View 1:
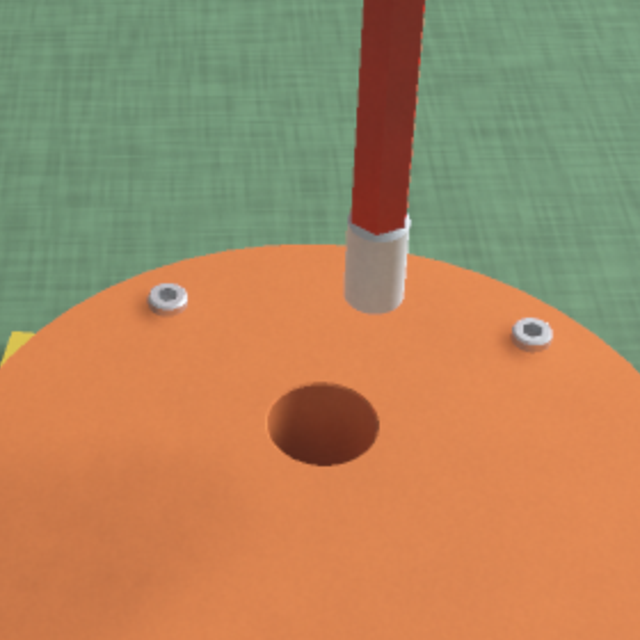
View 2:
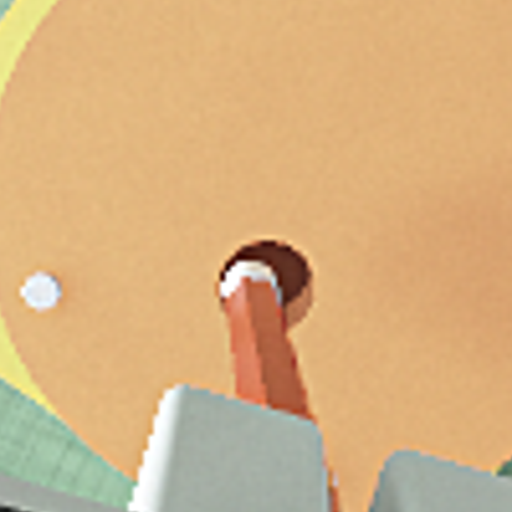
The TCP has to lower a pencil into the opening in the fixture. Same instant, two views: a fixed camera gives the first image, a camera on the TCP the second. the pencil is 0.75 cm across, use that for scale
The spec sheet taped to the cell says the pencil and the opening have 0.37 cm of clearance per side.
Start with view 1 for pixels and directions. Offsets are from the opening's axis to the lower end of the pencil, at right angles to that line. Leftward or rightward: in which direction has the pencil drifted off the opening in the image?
Rightward
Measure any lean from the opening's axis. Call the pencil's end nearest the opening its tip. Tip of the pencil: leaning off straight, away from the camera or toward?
Away
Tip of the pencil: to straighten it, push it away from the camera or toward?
Toward
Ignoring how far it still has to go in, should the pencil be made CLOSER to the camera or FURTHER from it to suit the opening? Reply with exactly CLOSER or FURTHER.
FURTHER
